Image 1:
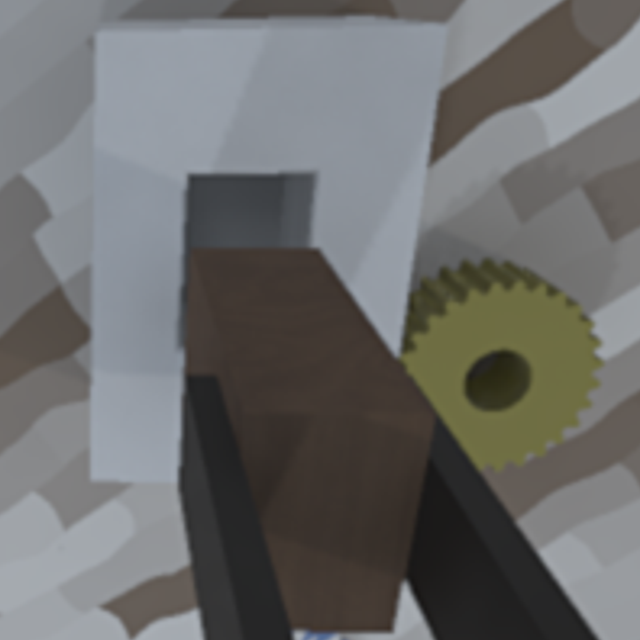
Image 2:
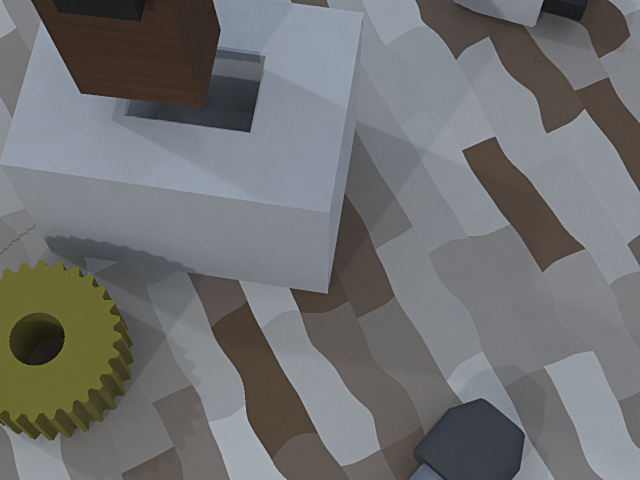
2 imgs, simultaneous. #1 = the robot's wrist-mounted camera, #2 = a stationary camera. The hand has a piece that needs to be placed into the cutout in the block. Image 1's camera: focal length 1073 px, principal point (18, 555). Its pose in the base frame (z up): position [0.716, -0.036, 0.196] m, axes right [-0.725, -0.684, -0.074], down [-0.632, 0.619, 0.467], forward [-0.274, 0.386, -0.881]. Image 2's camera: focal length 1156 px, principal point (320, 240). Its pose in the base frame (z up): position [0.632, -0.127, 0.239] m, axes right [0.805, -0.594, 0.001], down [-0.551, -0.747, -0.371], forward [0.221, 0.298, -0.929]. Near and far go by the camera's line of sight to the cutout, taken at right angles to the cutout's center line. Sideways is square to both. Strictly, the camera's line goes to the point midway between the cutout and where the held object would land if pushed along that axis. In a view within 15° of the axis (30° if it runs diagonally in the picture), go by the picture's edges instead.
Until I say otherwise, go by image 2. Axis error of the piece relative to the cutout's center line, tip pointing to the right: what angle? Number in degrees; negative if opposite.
3.6

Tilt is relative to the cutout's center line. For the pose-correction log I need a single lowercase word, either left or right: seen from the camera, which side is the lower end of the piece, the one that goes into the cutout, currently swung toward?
right

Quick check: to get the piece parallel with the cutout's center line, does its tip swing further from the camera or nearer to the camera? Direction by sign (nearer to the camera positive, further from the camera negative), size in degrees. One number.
0.0

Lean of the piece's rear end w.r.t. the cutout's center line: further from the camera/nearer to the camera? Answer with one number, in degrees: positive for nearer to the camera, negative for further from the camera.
0.0

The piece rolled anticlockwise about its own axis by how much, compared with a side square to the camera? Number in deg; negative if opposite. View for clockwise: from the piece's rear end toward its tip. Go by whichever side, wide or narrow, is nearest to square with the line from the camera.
-30.7

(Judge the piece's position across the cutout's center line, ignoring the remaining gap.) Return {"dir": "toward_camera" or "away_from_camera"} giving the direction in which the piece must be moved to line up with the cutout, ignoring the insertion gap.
{"dir": "toward_camera"}

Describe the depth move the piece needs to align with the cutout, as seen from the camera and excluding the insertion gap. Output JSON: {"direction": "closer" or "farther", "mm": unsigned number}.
{"direction": "closer", "mm": 3.0}

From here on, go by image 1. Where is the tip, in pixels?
(246, 334)

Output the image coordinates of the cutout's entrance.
(244, 264)

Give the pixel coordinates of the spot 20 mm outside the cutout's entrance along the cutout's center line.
(263, 301)

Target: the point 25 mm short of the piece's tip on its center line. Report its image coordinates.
(275, 407)

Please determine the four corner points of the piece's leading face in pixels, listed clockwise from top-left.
(190, 248), (318, 246), (298, 413), (180, 414)

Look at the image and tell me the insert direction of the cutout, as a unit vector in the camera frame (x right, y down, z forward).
[0.07, -0.47, 0.88]

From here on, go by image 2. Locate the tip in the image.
(151, 61)

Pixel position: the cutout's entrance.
(196, 83)

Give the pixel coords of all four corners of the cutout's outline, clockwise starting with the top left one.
(145, 38), (265, 54), (250, 131), (126, 113)

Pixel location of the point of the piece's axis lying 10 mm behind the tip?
(140, 33)

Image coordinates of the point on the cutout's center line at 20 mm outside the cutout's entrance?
(185, 27)

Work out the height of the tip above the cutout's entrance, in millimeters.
6.4 mm

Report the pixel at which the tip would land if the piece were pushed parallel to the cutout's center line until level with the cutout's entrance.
(155, 78)

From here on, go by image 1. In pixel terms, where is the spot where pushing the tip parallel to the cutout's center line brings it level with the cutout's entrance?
(241, 321)

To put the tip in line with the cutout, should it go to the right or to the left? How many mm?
right, 3.5 mm
